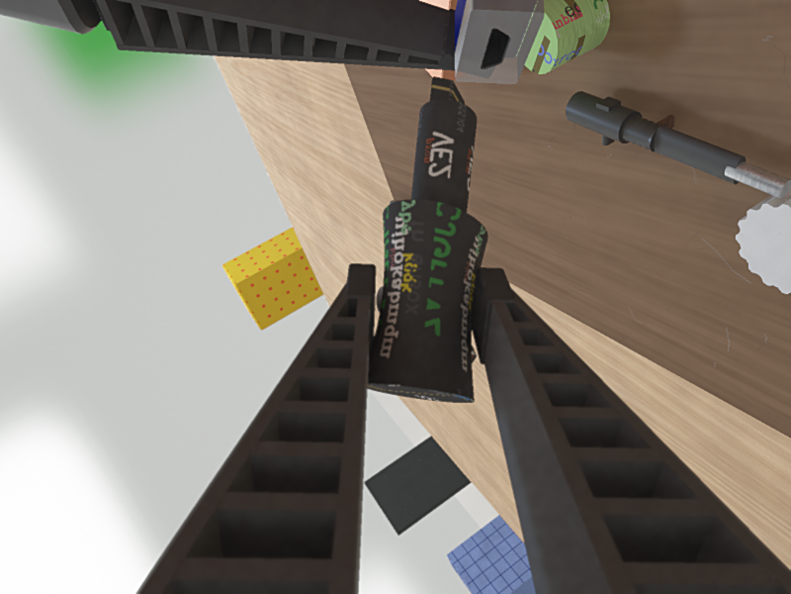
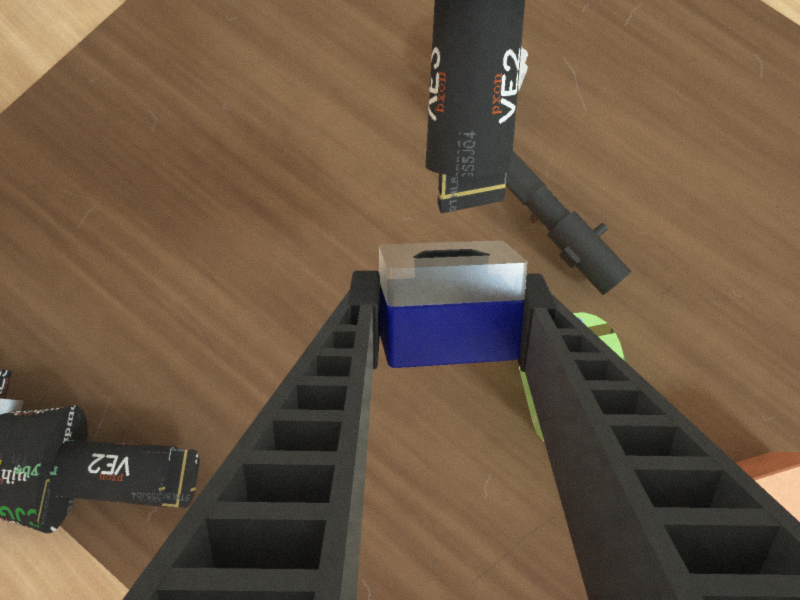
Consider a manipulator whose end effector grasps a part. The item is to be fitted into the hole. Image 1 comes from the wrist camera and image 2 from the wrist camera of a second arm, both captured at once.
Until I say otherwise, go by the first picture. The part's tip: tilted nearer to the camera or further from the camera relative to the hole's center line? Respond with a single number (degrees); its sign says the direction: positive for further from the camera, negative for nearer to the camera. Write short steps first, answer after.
If it were straight, the part would be seen about 57° from end-on
It's seen about 57° from end-on
Its back end leans 57 - 57 = 0°
Answer: 0
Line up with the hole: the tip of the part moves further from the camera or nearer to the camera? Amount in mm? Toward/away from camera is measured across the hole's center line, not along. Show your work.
The first picture: tip at (451, 92), hole at (496, 50)
The second picture: tip at (466, 204), hole at (449, 253)
Let g be the gap along the axis, d the offset away from the first picture's camera, and s the offset to the right in the first picture
s ≈ -12.6 mm
In the first picture it looks 9.7 mm out along the axis: 0.81 g + 0.59 d + 0.03 s = 9.7
In the second picture it looks 2.9 mm across the axis (right is positive): 0.92 d - 0.39 s = 2.9
Solving: g = 14.0 mm, d = -2.2 mm
Answer: 2.2 mm further
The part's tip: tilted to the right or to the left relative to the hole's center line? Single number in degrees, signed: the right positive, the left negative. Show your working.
Tip at (451, 92)
50 mm back along its center line: (432, 265)
If it were straight, that would be at (451, 267)
The difference has a component of 18.6 px to the left
At about 3.93 px/mm, that's 18.6 / 3.93 = 4.7 mm
Its back end leans asin(4.7 / 50) = 5° that way, so its tip points to the right
Answer: 5
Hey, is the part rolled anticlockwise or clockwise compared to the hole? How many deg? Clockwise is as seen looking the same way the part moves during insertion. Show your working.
Across its tip, its midline runs from (443, 93) to (459, 91)
Matched to the hole, that would run from (442, 91) to (459, 93)
So it's rolled about 27° anticlockwise
Answer: 27° anticlockwise
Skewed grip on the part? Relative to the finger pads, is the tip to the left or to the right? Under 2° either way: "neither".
Right
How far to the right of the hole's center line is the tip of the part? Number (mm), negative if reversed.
-12.6
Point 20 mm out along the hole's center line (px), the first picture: (497, 113)
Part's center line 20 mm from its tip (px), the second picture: (473, 100)
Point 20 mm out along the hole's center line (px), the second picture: (452, 165)
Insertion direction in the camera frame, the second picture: [0.00, 0.94, 0.35]
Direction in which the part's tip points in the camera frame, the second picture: [-0.02, 0.90, 0.44]
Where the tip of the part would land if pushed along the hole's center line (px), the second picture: (463, 270)
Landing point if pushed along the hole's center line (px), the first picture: (450, 48)
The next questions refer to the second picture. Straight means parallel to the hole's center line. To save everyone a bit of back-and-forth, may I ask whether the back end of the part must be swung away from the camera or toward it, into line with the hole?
Away
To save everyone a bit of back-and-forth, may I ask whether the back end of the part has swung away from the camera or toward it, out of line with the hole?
Toward
